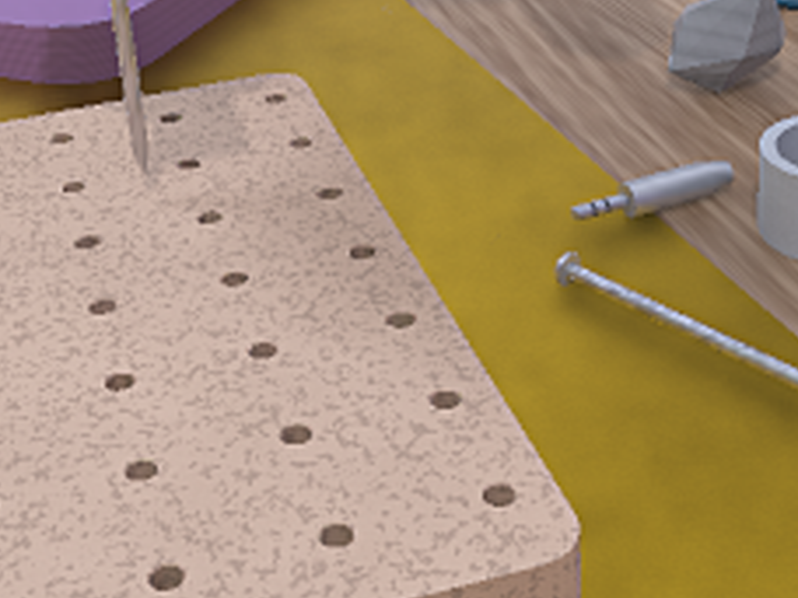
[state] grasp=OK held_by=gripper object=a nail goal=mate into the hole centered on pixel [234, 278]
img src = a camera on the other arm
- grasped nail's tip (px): (144, 173)
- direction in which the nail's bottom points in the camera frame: [0.08, 0.92, 0.39]
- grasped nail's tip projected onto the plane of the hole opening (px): (148, 202)
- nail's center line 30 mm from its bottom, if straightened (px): (124, 38)
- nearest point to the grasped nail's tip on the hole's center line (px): (230, 246)
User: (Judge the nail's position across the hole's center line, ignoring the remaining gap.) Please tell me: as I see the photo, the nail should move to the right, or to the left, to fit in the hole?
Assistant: To the right
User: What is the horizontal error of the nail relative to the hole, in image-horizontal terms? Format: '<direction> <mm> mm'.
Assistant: left 15 mm
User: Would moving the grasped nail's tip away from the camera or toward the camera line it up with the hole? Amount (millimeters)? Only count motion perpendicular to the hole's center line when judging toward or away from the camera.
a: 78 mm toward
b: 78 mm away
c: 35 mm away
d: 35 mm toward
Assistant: d
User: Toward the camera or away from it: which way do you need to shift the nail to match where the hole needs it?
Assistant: Toward
